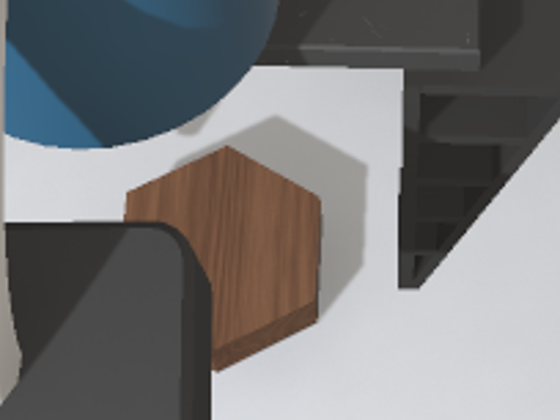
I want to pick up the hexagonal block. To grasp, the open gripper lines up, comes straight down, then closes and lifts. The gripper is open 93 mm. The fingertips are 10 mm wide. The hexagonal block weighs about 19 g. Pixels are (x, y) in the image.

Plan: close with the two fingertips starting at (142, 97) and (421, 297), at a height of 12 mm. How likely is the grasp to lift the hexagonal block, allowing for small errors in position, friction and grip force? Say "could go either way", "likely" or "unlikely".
could go either way
